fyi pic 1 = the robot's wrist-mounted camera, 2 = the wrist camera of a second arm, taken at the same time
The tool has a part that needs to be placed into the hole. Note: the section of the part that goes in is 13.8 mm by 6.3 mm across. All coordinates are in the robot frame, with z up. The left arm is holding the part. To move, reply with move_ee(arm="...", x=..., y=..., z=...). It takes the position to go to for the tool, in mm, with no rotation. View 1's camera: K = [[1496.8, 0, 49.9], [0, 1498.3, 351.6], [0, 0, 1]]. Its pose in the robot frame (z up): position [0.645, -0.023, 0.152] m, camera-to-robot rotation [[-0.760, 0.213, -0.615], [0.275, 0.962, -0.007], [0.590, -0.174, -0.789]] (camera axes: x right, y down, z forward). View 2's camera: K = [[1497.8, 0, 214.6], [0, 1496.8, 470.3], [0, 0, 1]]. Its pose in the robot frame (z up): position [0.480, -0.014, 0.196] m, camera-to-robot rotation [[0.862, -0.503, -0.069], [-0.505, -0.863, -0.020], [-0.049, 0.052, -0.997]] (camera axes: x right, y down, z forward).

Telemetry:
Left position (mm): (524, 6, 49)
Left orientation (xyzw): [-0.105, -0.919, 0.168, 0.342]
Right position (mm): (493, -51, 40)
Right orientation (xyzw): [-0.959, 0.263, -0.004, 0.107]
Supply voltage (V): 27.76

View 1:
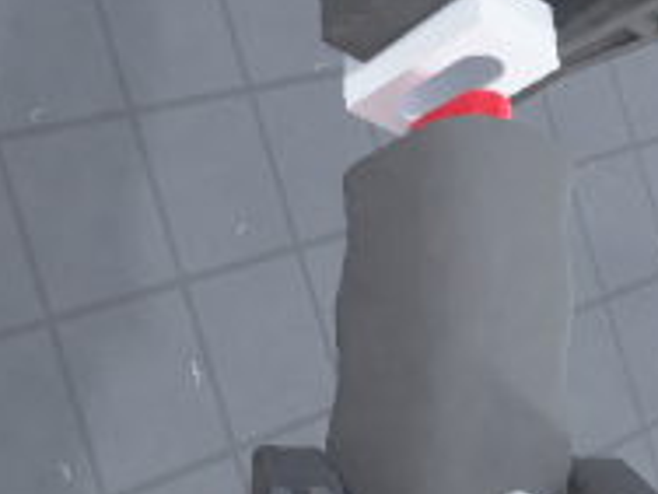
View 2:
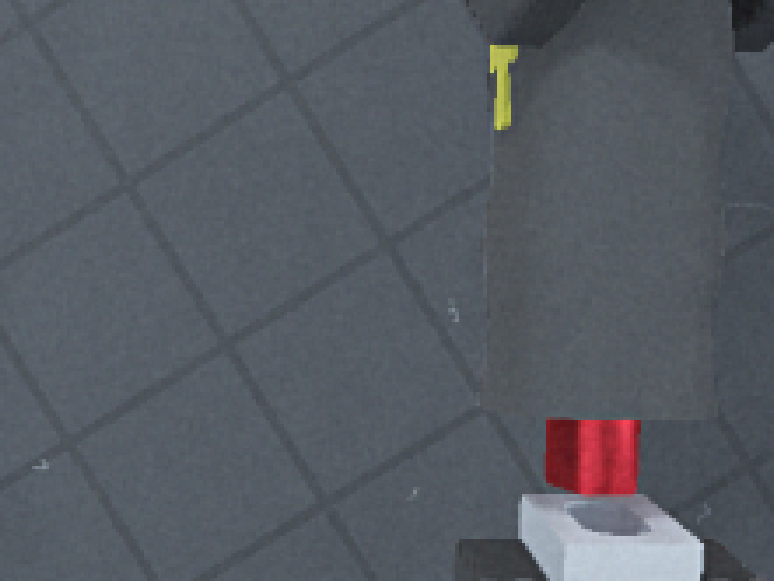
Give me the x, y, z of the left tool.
(524, 6, 49)
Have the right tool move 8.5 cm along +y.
move_ee(arm="right", x=493, y=34, z=40)
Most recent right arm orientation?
[-0.959, 0.263, -0.004, 0.107]
